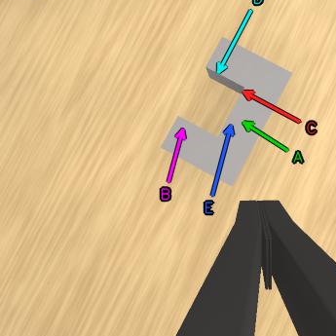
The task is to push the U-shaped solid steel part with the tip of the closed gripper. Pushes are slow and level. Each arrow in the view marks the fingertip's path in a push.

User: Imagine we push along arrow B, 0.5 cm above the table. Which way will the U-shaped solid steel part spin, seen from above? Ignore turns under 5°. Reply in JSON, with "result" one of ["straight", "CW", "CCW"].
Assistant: {"result": "CW"}

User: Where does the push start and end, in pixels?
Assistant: From (168, 181) to (182, 130)
